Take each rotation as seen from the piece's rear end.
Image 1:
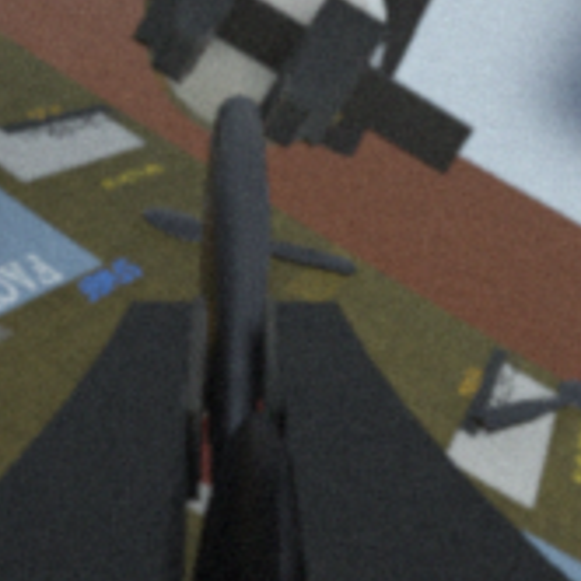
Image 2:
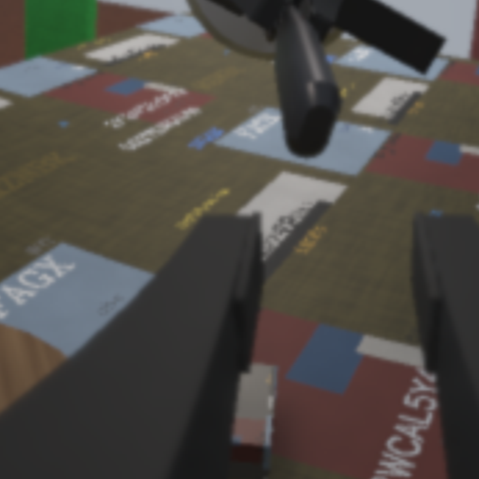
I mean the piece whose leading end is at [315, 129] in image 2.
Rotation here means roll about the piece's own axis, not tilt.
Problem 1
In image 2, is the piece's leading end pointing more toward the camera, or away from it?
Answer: Toward
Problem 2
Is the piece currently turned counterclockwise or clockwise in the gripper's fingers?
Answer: Clockwise
